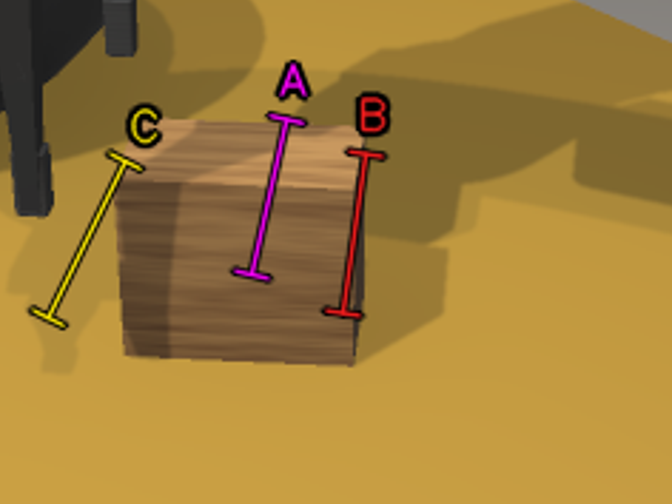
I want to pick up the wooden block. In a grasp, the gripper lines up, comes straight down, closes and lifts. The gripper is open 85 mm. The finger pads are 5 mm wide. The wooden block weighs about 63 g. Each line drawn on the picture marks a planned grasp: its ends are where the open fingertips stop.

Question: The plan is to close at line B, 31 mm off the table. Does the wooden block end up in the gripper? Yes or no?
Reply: Yes
